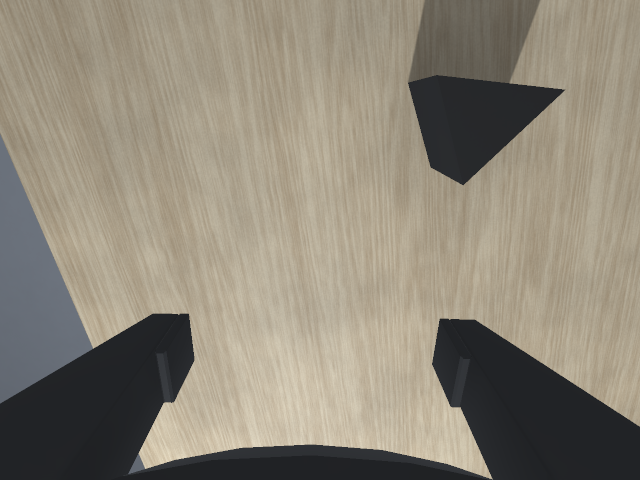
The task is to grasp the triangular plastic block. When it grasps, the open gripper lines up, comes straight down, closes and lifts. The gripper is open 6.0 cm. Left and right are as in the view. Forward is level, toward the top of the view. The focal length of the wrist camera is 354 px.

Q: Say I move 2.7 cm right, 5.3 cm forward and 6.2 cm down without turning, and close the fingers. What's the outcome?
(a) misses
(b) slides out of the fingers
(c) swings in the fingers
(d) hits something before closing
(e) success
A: d

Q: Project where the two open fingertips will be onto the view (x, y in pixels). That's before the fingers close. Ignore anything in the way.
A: (306, 107) and (472, 111)

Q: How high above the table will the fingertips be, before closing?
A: 2.2 cm
